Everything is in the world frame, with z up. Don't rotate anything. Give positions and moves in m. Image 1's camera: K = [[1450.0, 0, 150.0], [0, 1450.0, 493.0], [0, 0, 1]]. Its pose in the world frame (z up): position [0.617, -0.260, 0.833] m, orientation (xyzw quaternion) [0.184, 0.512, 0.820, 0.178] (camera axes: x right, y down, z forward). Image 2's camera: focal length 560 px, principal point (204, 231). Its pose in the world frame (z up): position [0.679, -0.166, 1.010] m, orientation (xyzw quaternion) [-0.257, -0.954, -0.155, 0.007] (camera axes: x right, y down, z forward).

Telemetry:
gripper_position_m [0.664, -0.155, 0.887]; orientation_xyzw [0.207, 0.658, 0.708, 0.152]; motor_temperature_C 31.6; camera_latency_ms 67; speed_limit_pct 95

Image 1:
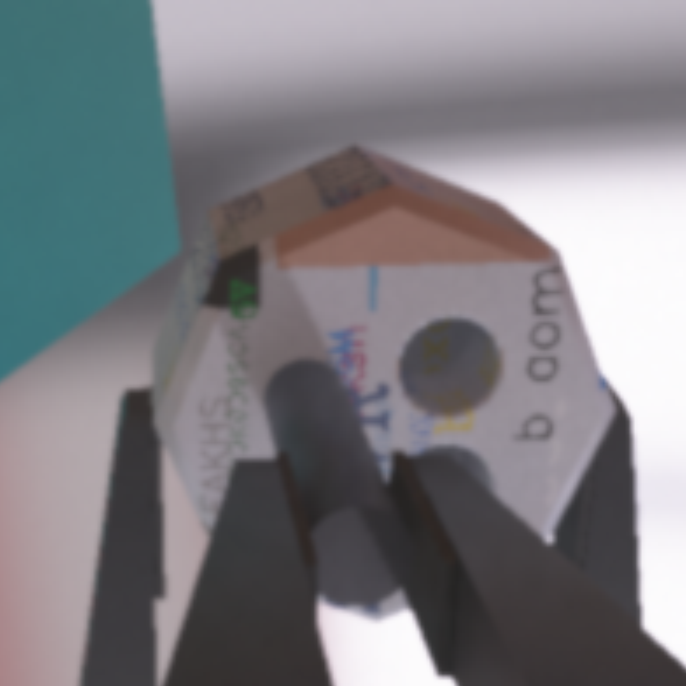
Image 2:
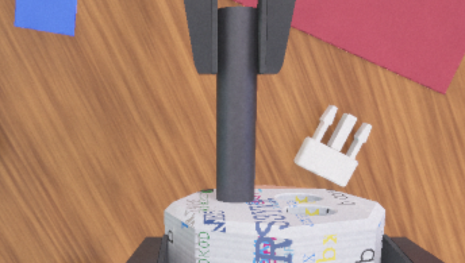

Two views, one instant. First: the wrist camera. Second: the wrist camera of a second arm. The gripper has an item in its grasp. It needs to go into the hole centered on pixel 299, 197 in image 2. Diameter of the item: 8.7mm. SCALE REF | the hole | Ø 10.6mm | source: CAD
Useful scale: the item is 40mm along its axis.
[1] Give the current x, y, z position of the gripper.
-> [0.664, -0.155, 0.887]
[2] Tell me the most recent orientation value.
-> [0.207, 0.658, 0.708, 0.152]
